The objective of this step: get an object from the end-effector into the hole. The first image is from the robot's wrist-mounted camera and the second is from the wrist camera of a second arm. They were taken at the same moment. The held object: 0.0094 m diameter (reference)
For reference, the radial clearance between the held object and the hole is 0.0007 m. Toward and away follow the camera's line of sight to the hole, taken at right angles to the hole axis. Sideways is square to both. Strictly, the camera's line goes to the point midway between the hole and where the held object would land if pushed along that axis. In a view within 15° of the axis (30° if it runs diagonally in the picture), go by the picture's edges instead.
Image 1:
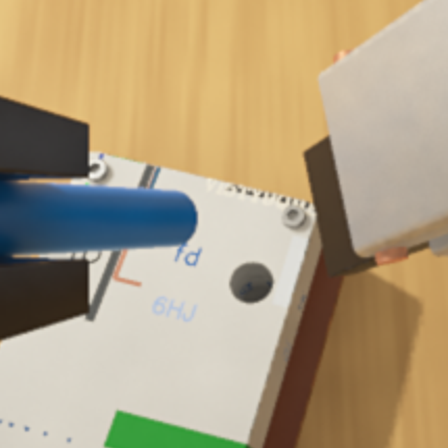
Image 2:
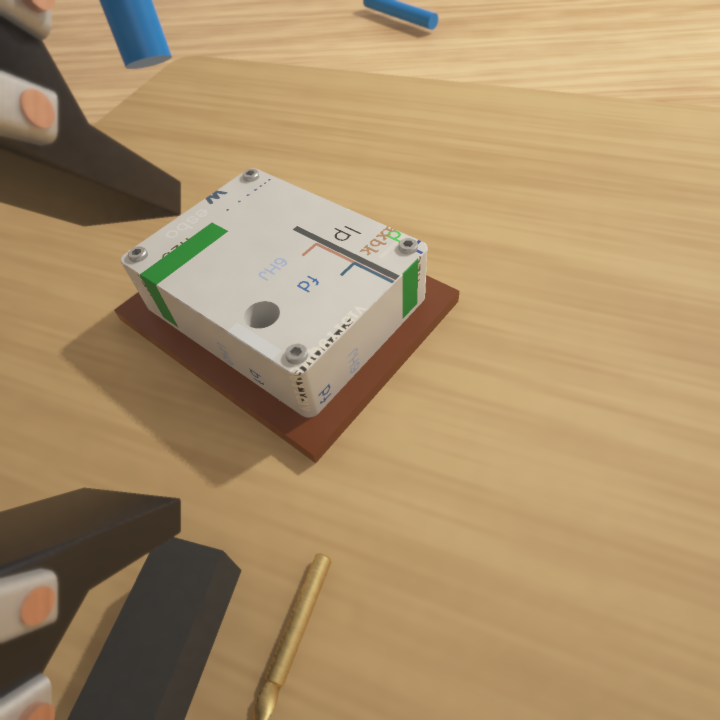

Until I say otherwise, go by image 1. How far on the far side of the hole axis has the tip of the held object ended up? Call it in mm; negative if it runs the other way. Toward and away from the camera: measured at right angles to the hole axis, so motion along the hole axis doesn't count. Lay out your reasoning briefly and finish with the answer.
Image 1: leading end at [173, 218], hole at [251, 282]
Image 2: leading end at [149, 62], hole at [261, 314]
Let g be the gap along the axis, d the offset away from image 1's camera, and s the offset to the right in image 1
s ≈ -7.9 mm
In image 1 it looks 14.8 mm out along the axis: 0.33 g + 0.94 d + 0.06 s = 14.8
In image 2 it looks 54.4 mm out along the axis: 0.7 g - 0.19 d - 0.69 s = 54.4
Solving: g = 67.9 mm, d = -7.6 mm
=> -7.6
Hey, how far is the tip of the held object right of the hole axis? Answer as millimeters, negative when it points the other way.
-7.9
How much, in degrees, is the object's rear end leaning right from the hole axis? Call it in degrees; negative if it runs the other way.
-28
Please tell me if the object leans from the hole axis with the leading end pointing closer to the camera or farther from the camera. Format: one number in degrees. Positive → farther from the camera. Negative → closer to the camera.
10
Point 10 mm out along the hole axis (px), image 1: [245, 269]
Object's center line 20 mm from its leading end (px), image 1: [92, 218]
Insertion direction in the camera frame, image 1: [0.00, 0.38, 0.93]
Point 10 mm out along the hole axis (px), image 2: [254, 290]
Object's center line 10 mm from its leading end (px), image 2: [127, 4]
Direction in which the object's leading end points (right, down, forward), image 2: [0.25, 0.88, 0.41]
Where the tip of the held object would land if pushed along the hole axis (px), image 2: [237, 298]
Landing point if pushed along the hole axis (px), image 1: [235, 324]
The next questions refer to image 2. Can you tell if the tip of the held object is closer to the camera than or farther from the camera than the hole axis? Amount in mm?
9.9 mm farther
